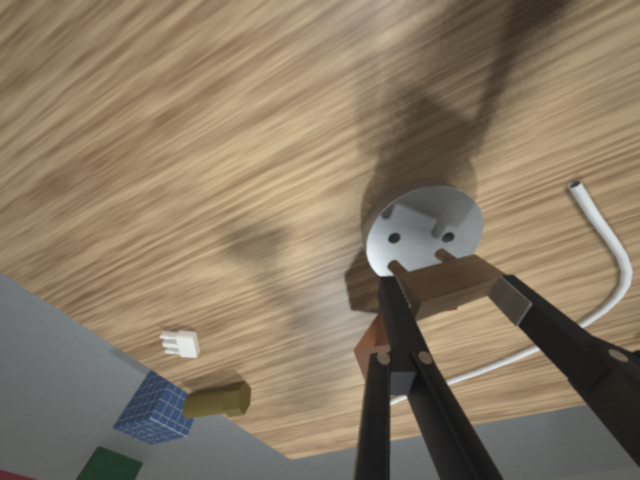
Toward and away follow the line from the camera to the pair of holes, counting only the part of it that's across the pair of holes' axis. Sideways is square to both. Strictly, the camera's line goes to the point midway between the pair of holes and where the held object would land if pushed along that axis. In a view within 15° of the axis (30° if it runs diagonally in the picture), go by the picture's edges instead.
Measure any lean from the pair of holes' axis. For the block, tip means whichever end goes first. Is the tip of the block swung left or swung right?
It's swung left.
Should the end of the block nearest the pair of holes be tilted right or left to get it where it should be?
right
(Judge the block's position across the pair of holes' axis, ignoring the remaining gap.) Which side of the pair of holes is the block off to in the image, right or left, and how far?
Left, 10.8 mm
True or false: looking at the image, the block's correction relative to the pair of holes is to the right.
True
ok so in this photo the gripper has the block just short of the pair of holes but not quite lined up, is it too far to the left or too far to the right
too far to the left
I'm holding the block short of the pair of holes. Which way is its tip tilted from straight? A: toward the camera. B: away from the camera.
A
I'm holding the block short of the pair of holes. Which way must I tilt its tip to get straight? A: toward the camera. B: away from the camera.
B
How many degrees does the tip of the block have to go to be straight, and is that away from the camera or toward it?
16°, away from the camera
